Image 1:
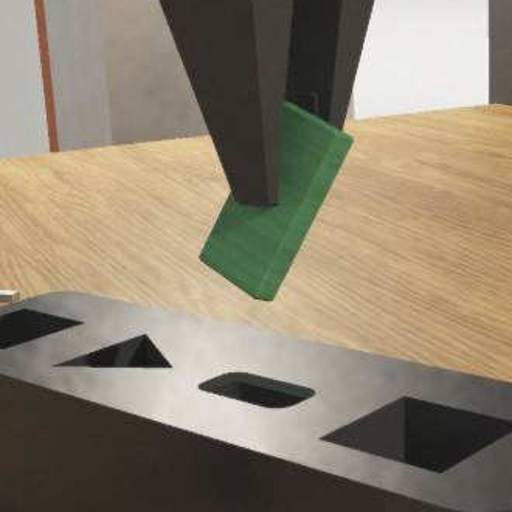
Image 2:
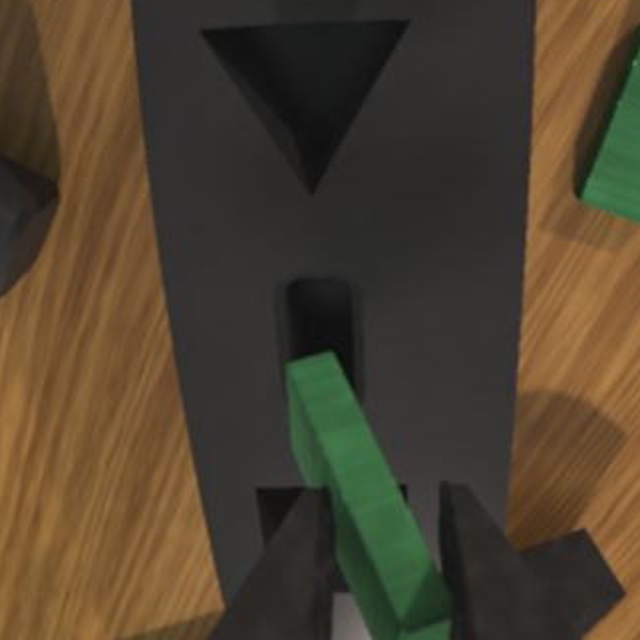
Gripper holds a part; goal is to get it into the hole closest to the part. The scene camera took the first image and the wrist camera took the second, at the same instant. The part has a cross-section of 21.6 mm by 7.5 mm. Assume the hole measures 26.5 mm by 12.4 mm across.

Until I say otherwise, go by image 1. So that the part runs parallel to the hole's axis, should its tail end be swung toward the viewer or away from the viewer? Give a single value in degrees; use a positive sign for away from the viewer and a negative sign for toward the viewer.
-1
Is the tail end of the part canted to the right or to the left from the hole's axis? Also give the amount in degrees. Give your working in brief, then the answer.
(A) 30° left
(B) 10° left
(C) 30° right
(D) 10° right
Tip at (234, 280)
30 mm back along its center line: (288, 170)
If it were straight, that would be at (226, 158)
The difference has a component of 62.1 px to the right
At about 4.2 px/mm, that's 62.1 / 4.2 = 14.8 mm
Its tail end leans asin(14.8 / 30) = 30° that way, so its tip points to the left
Answer: C
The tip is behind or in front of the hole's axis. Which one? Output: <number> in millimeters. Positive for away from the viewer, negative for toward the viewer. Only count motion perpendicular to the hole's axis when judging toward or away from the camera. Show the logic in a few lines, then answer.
Image 1: tip at (234, 280), hole at (255, 389)
Image 2: tip at (309, 400), hole at (320, 346)
Let g be the gap along the axis, d the offset away from image 1's camera, and s the offset to the right in image 1
s ≈ -3.5 mm
In image 1 it looks 26.6 mm out along the axis: 0.94 g + 0.34 d = 26.6
In image 2 it looks 8.4 mm out along the axis: 0.47 g - 0.71 d + 0.52 s = 8.4
Solving: g = 27.0 mm, d = 3.5 mm
Answer: 3.5
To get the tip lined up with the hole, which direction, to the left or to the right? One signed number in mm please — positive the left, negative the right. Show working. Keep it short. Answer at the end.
Tip at (234, 280), hole at (255, 389)
Gap along the axis ≈ 27.0 mm
Pushed straight in, it lands at (241, 385)
Its miss has a component of 14.2 px to the left
Scale that way ≈ 4.03 px/mm
Offset = 14.2 / 4.03 = 3.5 mm
Answer: -3.5
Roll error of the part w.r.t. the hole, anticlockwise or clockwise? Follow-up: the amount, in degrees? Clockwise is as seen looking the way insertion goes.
0°
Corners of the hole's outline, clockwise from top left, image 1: (200, 386), (234, 372), (313, 392), (279, 407)
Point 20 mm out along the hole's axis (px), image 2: (313, 403)
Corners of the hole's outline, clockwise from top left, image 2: (282, 283), (350, 281), (355, 405), (293, 407)
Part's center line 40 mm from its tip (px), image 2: (411, 627)
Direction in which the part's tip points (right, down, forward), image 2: [-0.39, -0.72, 0.57]
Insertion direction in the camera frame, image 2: [-0.04, -0.50, 0.86]
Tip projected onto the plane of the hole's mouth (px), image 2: (319, 322)
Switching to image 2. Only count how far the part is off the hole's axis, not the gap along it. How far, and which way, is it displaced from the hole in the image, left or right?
0.7 mm left
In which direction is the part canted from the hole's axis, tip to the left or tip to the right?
Left
